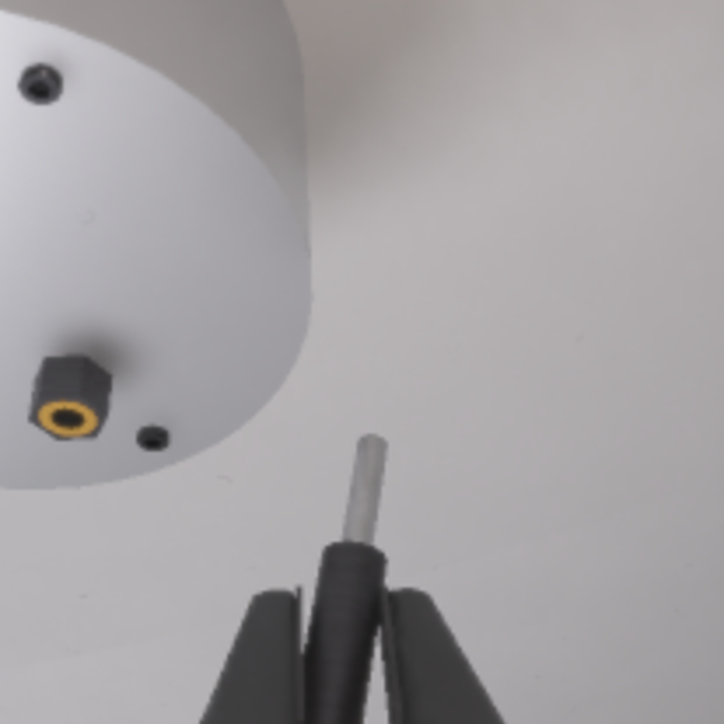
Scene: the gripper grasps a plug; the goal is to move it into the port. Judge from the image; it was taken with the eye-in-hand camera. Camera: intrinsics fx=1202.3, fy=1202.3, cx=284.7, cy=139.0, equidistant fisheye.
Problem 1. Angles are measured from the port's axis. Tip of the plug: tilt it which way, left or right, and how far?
10° to the left

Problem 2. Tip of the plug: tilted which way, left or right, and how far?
10° to the right

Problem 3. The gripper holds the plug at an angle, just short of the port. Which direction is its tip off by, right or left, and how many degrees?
Right, 10 degrees

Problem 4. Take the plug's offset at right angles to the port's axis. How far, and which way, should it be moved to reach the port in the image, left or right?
40.3 mm left

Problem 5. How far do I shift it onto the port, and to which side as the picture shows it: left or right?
40.3 mm to the left

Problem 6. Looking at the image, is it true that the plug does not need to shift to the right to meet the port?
Yes
